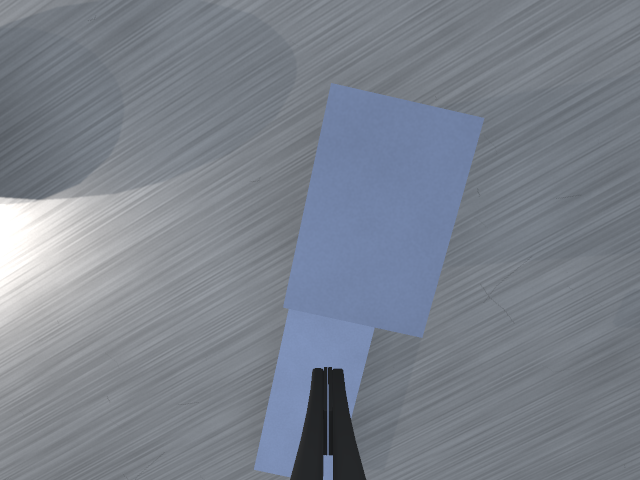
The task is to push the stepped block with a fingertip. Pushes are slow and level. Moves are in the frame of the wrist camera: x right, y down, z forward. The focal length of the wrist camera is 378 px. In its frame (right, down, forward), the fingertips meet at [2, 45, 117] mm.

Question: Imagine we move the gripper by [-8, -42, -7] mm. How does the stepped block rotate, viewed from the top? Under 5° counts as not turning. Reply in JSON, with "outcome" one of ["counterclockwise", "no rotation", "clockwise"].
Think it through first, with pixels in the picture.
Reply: The push goes from [327, 387] to [300, 252].
In the picture, it goes mostly up.
The center of mass is at [352, 251]. Projected to the push's height, it's at [357, 266].
The push's line passes left of the center of mass.
Pushing up, left of the center of mass, turns it clockwise.
Answer: {"outcome": "clockwise"}

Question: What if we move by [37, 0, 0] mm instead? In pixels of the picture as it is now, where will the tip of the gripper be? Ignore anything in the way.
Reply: [446, 387]

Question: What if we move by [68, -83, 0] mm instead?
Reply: [549, 119]
